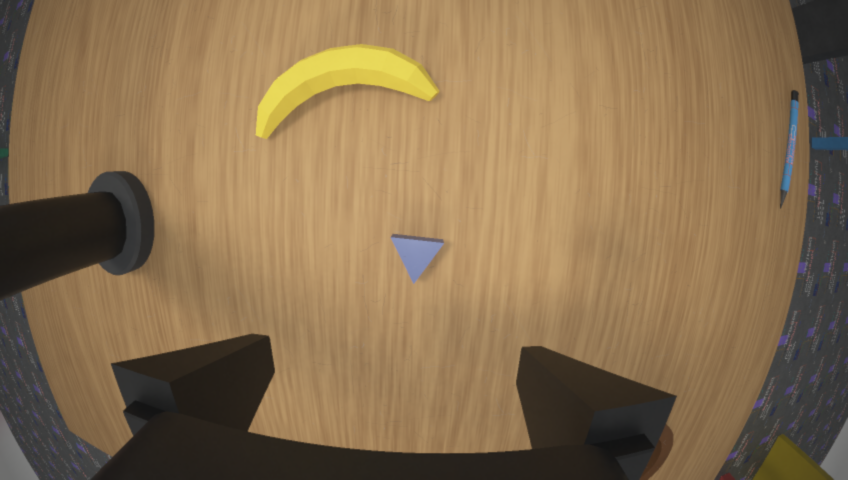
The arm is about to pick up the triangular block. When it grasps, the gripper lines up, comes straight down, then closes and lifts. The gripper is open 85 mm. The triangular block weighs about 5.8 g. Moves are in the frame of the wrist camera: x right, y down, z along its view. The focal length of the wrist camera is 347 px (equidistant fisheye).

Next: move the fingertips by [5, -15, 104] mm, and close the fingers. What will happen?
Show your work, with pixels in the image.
Open fingertips: [347, 278] and [483, 282]
Their height above the table: 17 mm
Way in: clear.
Between the pads: nothing. They close 4 mm short of it.
Answer: The fingers miss it, and close on air.
